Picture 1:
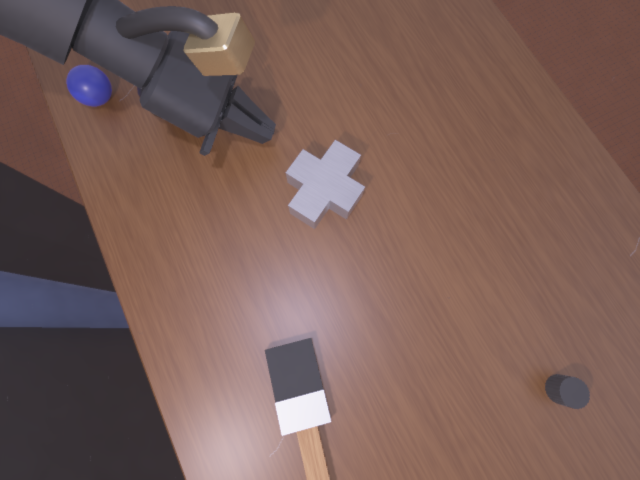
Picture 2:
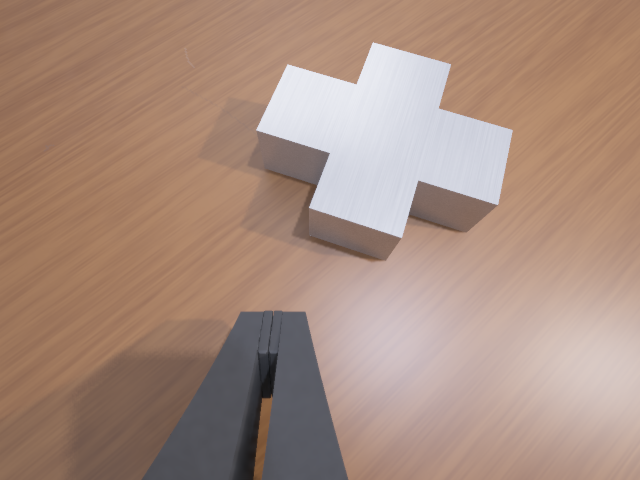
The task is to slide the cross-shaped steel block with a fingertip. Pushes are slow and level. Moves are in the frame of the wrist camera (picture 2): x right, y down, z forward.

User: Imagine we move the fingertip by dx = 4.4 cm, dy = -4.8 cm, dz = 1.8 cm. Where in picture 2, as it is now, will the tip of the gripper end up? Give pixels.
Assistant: [413, 176]

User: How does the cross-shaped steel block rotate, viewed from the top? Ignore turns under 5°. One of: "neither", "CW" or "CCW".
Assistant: CCW

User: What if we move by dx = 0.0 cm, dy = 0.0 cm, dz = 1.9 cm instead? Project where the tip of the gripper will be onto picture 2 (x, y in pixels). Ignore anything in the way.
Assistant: [281, 319]

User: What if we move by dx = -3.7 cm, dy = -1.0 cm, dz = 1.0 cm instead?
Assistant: [160, 292]
